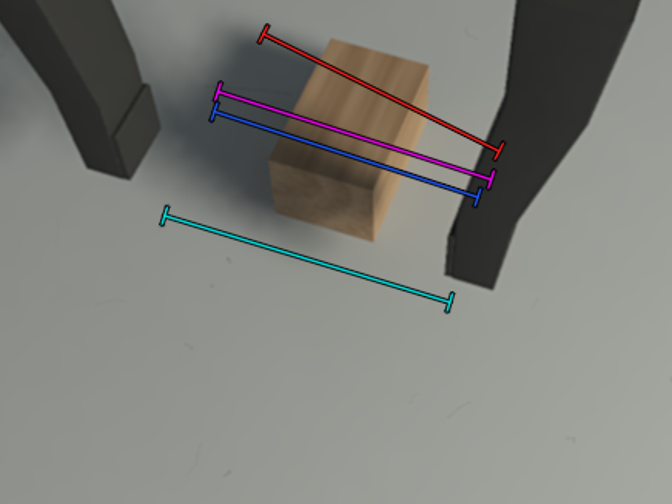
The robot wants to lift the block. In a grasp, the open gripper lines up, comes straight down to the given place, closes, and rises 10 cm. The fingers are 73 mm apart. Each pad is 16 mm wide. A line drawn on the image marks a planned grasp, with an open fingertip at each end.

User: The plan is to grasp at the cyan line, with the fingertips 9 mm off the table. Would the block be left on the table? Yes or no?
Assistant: Yes
